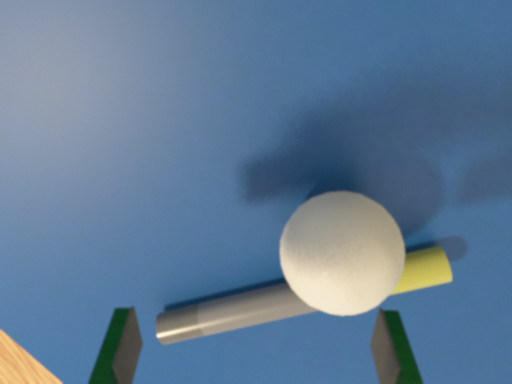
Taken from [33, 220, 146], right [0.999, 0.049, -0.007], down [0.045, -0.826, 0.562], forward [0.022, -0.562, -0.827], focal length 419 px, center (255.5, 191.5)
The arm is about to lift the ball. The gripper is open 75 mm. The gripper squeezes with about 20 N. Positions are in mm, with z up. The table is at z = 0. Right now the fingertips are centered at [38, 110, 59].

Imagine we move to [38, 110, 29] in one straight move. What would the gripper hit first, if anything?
The ball

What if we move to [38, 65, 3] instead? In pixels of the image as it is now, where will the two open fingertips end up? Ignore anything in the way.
[175, 290] and [329, 291]

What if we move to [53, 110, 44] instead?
[192, 289] and [406, 291]

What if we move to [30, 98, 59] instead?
[116, 345] and [341, 347]

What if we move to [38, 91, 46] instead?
[153, 328] and [355, 329]

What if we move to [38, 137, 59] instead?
[128, 261] and [394, 263]

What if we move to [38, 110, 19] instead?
[162, 242] and [351, 243]

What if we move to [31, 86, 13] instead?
[152, 272] and [322, 274]
